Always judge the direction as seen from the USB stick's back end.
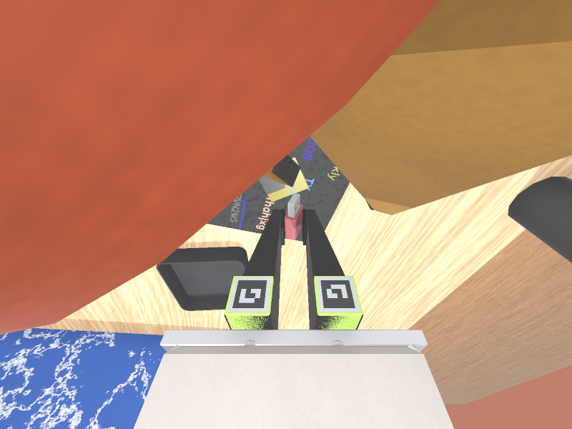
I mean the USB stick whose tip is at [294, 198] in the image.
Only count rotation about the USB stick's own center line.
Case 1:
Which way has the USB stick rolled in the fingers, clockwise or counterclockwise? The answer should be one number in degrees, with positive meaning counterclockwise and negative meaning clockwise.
+20
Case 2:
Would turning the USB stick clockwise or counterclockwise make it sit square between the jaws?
Clockwise
